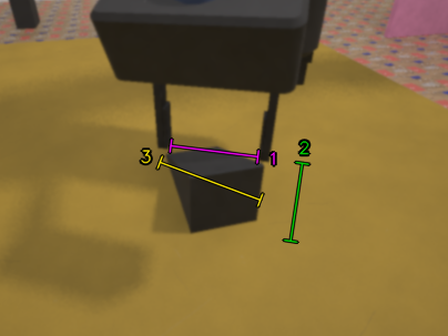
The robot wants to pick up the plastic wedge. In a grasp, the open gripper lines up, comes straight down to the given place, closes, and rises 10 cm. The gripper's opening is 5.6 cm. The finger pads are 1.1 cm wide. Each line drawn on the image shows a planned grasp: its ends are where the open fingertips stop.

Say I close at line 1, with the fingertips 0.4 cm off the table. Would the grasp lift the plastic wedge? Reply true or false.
false
